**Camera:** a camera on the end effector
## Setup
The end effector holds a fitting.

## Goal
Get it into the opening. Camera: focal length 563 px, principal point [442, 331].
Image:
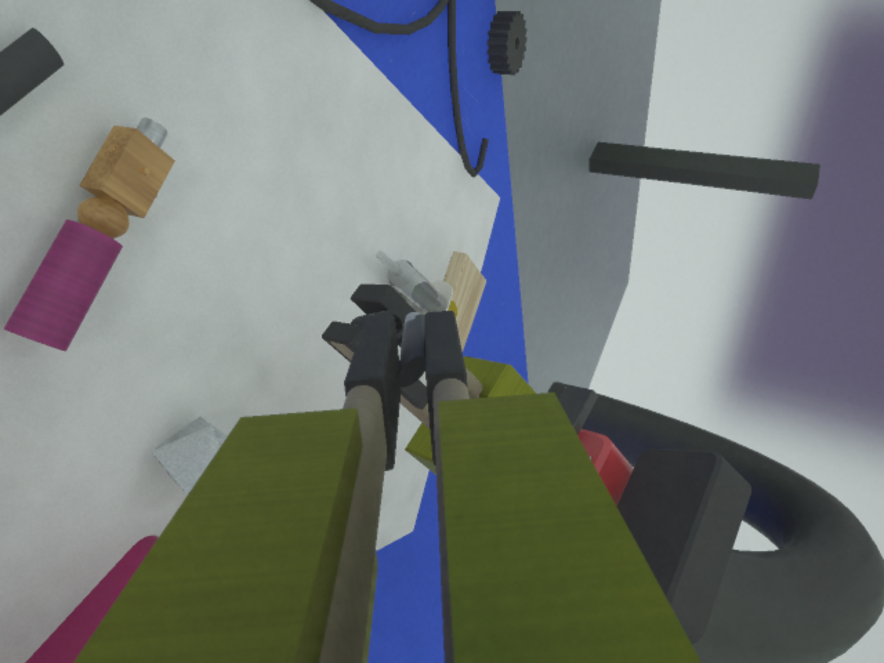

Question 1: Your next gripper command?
Swing the fitting's back end 16° toward the top of the picture and 29° to the far side, pivoting on its leading end. Move the fitting 2 mm to the near side. Then push it straight in.
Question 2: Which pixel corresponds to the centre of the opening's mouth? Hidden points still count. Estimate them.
[392, 324]
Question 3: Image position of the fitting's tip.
[414, 321]
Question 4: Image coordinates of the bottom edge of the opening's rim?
[393, 335]
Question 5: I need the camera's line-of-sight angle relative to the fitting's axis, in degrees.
17
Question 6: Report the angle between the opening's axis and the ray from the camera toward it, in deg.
23
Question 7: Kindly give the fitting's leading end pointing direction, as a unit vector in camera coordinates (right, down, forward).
[-0.03, -0.31, 0.95]
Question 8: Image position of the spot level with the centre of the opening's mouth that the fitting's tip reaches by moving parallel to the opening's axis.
[396, 323]
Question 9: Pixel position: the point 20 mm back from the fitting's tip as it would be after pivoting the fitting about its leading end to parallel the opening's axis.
[447, 316]
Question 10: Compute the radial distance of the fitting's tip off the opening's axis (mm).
2
